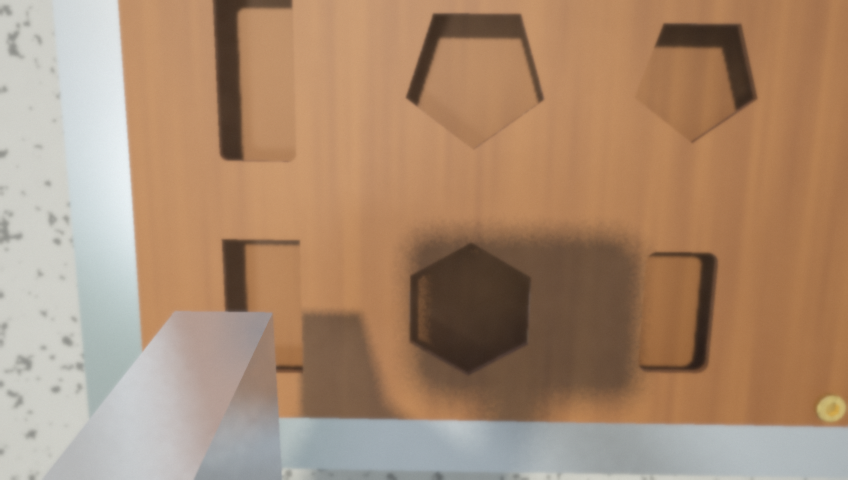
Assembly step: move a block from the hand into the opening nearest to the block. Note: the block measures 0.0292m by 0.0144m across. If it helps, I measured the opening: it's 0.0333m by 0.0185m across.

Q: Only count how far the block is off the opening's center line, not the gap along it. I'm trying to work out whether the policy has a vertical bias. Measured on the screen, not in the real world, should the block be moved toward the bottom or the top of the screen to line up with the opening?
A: Bottom
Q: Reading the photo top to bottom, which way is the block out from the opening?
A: Toward the top
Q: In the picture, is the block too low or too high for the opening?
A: It's too high in the picture.
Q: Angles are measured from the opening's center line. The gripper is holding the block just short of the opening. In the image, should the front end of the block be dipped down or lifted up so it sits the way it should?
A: down
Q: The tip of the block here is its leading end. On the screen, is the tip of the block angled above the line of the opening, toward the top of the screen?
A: Yes
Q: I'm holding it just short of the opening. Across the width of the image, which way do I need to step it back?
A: To the left.
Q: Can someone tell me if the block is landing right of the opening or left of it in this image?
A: It's landing right of it.
